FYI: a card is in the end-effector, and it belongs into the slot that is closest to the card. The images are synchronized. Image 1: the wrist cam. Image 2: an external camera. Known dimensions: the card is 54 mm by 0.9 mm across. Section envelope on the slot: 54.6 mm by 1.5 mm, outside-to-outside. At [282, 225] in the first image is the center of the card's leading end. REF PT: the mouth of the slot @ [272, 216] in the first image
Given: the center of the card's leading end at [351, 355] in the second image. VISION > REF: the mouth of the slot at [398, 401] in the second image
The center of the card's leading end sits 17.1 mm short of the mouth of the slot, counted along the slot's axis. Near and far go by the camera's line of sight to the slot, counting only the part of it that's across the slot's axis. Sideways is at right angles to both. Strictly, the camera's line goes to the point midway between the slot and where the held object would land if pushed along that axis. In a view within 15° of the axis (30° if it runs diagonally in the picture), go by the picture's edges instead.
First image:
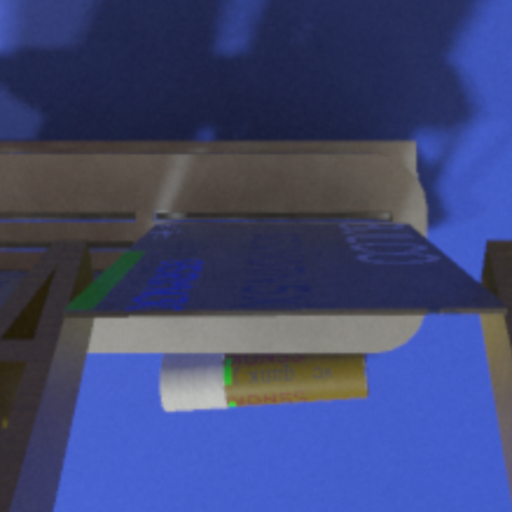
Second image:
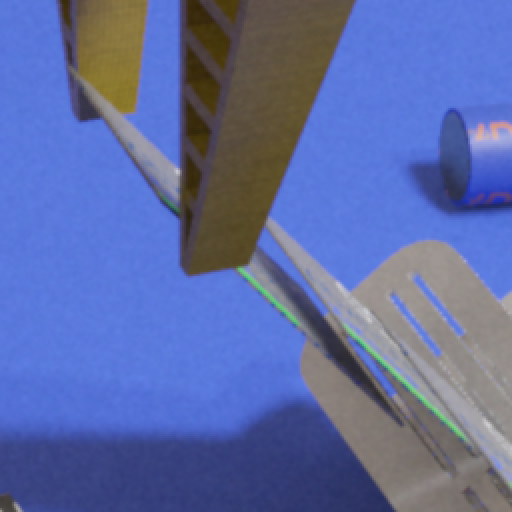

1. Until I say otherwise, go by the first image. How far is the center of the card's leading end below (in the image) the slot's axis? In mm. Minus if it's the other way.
0.0
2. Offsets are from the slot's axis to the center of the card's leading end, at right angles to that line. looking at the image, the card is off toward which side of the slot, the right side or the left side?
the right side
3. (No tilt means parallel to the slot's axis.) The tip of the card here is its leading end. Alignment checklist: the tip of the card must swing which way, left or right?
right
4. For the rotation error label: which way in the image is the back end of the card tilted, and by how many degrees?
Right, 2°
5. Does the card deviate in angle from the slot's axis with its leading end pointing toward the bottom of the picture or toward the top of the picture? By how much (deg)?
0°
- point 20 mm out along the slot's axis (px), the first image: [269, 226]
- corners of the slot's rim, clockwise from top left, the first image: [159, 213], [386, 213], [386, 219], [158, 219]
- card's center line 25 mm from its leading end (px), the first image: [283, 241]
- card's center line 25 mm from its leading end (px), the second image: [286, 294]
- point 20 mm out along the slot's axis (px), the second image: [349, 356]
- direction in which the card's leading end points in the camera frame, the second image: [0.62, 0.49, 0.61]
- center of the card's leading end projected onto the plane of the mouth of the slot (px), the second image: [392, 394]
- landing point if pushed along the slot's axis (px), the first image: [284, 216]
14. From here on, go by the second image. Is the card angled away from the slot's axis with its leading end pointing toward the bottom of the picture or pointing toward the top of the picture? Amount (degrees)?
0°
